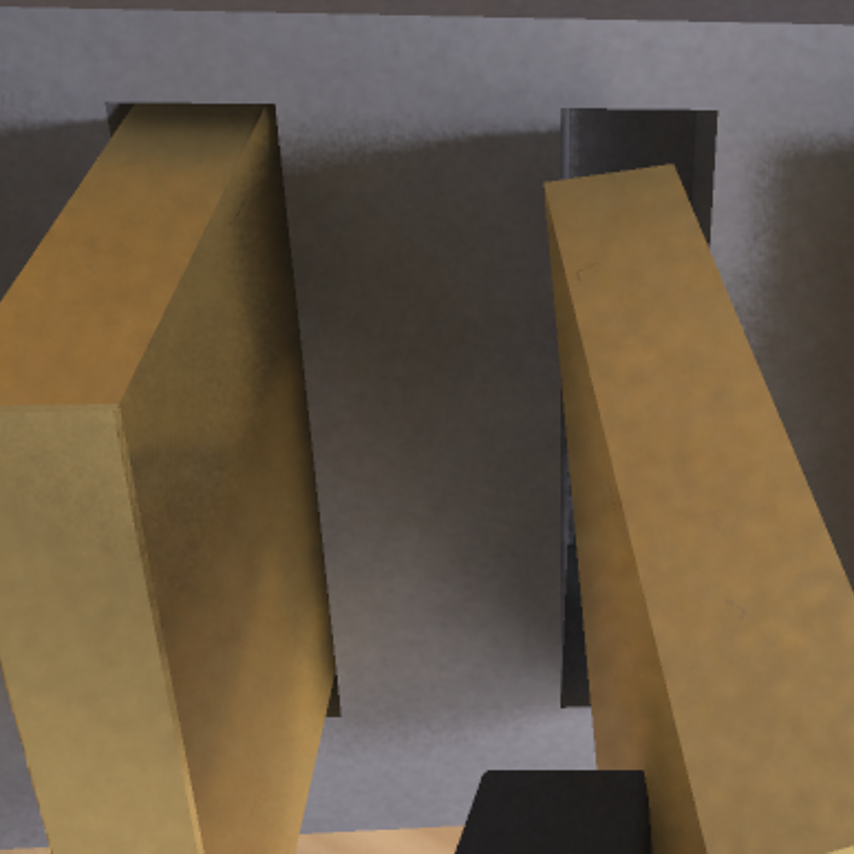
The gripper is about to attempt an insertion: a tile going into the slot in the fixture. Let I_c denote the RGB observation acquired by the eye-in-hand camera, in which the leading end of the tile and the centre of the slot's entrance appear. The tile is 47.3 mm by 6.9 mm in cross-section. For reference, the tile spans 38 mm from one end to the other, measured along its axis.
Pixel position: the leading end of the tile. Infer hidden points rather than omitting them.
(630, 504)
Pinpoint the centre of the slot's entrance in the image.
(629, 445)
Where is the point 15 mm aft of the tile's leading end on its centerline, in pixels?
(683, 717)
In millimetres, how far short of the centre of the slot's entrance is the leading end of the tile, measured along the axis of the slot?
5.0 mm
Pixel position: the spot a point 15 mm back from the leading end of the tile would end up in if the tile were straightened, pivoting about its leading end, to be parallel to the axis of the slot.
(632, 726)
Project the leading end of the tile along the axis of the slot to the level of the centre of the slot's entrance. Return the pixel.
(629, 446)
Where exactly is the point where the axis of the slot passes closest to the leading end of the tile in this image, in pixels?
(630, 504)
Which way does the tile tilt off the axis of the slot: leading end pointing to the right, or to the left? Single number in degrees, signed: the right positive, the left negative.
-10
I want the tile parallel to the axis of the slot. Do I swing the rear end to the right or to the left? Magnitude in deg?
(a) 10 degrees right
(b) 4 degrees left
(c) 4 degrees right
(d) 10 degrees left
d
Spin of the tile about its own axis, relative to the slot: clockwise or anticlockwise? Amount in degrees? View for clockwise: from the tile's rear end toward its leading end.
4 degrees anticlockwise
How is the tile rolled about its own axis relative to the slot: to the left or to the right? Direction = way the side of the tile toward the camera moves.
Left
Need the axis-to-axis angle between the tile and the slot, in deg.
10
